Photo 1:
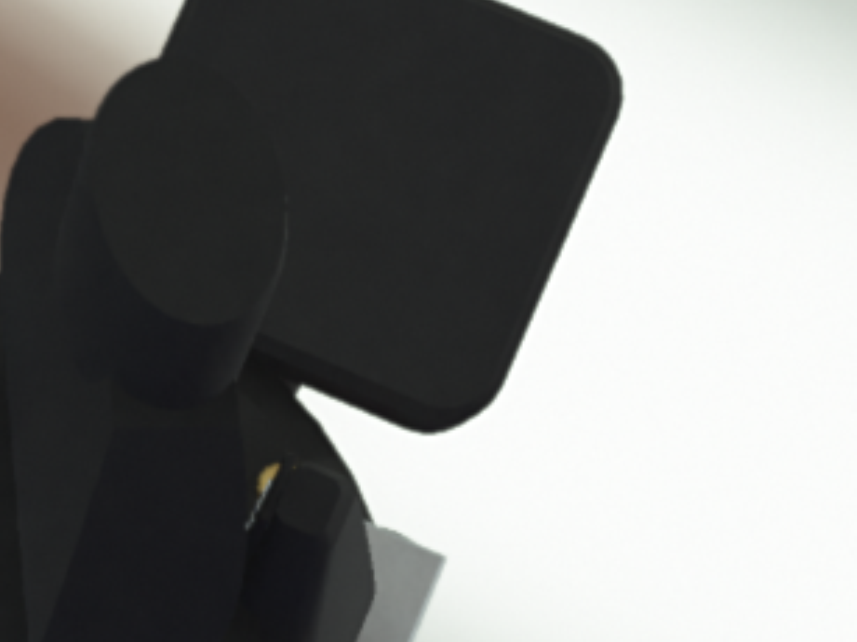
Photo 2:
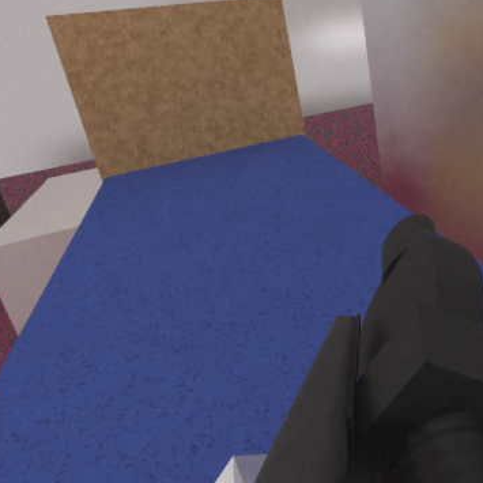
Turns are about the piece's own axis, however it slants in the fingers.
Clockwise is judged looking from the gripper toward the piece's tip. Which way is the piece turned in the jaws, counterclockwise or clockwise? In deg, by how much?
Clockwise, 27°
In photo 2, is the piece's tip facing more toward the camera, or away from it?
Away
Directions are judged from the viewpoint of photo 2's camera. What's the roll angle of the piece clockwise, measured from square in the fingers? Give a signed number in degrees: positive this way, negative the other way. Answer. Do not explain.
27
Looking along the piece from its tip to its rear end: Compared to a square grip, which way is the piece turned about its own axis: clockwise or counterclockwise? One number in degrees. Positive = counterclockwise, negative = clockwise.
27
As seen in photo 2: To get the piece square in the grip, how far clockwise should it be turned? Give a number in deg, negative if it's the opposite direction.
-27
